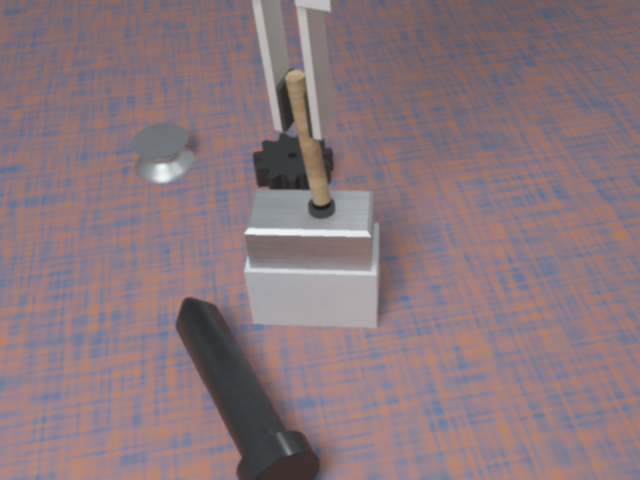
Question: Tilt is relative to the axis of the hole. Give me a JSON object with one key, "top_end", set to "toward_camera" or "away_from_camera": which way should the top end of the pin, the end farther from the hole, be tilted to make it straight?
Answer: {"top_end": "toward_camera"}

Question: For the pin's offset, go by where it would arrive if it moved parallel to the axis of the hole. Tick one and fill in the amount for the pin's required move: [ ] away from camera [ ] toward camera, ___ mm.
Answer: Toward camera, 1.2 mm

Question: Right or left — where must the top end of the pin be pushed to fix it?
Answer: It must be pushed to the right.

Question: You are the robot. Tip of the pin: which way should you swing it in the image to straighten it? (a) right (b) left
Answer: b

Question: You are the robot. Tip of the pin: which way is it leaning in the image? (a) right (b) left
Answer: a
